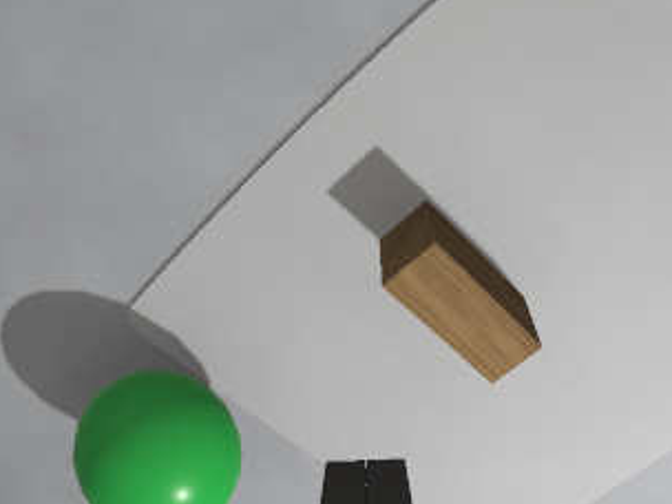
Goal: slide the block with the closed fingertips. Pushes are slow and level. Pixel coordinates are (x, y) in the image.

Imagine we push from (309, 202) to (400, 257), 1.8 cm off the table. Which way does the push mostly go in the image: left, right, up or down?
right

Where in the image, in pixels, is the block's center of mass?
(460, 292)

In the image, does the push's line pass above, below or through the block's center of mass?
Through it

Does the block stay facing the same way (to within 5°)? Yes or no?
Yes
